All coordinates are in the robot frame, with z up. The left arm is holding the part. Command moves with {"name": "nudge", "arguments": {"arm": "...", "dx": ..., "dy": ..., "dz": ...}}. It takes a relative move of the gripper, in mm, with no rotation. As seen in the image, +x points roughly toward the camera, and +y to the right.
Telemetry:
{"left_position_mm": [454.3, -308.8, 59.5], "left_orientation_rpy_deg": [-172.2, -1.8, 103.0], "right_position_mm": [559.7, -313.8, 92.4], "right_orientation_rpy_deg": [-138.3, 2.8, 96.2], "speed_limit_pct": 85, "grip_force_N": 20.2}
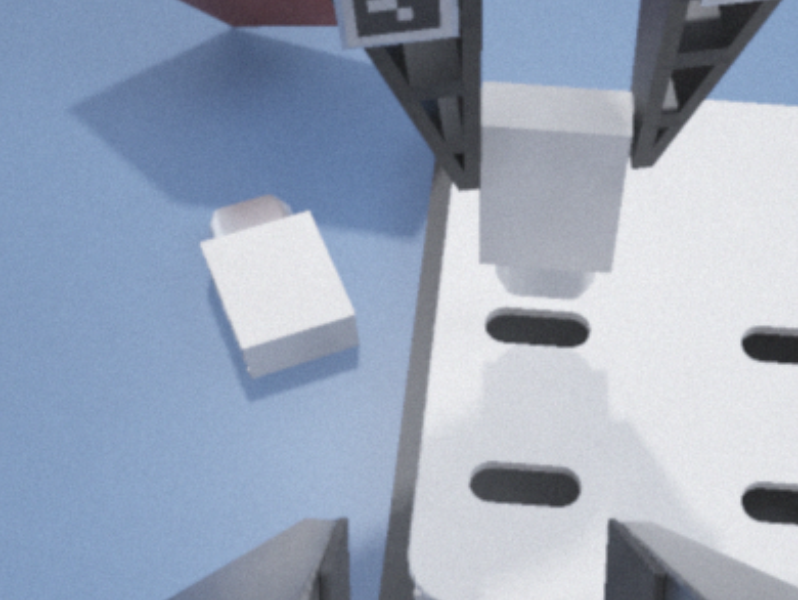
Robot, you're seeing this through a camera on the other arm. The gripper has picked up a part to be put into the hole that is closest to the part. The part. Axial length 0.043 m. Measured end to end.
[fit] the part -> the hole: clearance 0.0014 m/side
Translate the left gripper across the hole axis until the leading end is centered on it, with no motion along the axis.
{"name": "nudge", "arguments": {"arm": "left", "dx": -0.1, "dy": -0.8, "dz": 0.0}}
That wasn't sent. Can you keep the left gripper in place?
{"name": "nudge", "arguments": {"arm": "left", "dx": 0.0, "dy": 0.0, "dz": 0.0}}
